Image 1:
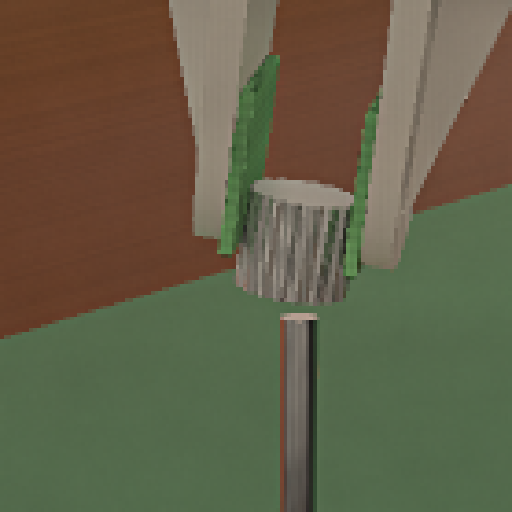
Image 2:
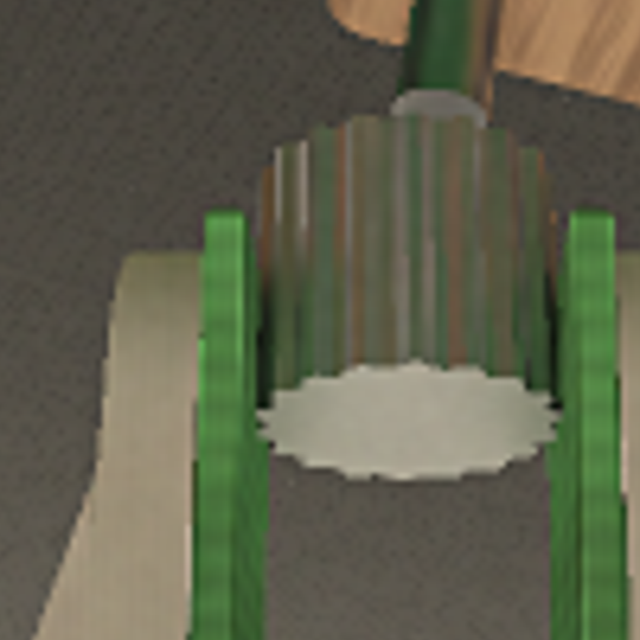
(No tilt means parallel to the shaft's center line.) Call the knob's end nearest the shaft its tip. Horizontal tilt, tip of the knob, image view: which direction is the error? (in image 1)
Left
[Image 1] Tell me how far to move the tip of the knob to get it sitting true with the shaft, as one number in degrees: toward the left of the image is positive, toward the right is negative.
-9°
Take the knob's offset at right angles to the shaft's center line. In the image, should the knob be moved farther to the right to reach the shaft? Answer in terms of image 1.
Yes
